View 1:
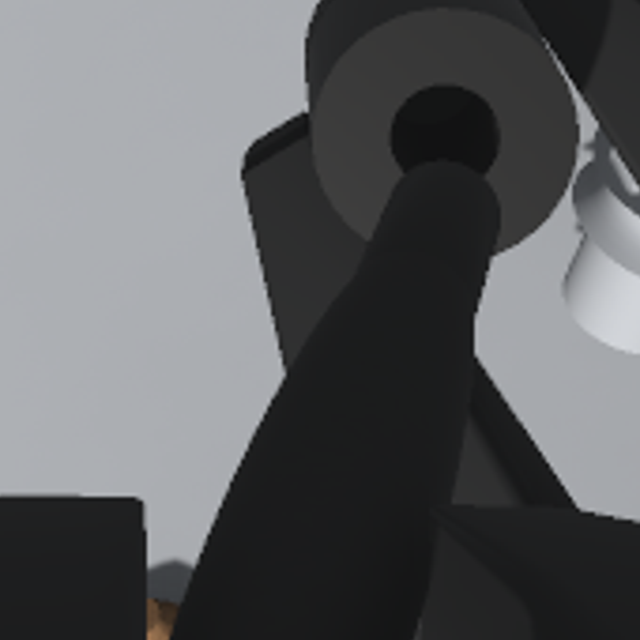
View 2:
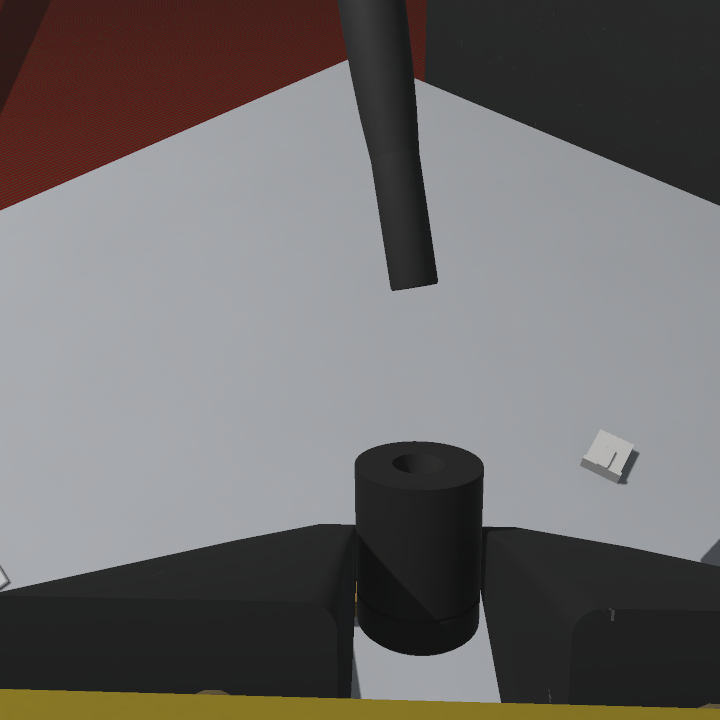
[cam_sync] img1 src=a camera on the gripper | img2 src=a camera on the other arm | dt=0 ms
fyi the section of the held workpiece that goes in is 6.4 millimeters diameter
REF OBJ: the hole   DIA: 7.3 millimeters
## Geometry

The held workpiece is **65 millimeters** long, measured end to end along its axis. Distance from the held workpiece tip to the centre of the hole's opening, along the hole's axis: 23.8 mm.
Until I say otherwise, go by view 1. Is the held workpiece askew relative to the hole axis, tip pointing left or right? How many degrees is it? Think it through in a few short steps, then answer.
Tip at [444, 213]
50 mm back along its center line: [304, 600]
If it were straight, that would be at [555, 619]
The difference has a component of 236.4 px left
At about 27.46 px/mm, that's 236.4 / 27.46 = 8.6 mm
Its rear end leans asin(8.6 / 50) = 10° that way, so its tip points right
=> right, 10°
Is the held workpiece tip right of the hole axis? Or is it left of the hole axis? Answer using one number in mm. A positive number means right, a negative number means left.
-1.3
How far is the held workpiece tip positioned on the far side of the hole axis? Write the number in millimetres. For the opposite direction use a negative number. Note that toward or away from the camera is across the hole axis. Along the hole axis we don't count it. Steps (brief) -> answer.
View 1: tip at [444, 213], hole at [445, 137]
View 2: tip at [414, 287], hole at [418, 463]
Let g be the gap along the axis, d the offset away from view 1's camera, and s the offset to the right in view 1
s ≈ -1.3 mm
In view 1 it looks 4.1 mm out along the axis: 0.27 g + 0.96 d + 0.01 s = 4.1
In view 2 it looks 23.1 mm out along the axis: 0.93 g - 0.36 d - 0.08 s = 23.1
Solving: g = 23.8 mm, d = -2.4 mm
=> -2.4
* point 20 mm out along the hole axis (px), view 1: [472, 228]
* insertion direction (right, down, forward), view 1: [0.08, -0.17, 0.98]
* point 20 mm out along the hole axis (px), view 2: [419, 318]
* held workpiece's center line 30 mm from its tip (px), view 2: [379, 54]
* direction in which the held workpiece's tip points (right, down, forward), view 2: [0.16, 0.98, 0.11]
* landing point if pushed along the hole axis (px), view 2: [413, 456]
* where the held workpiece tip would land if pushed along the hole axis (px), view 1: [416, 108]
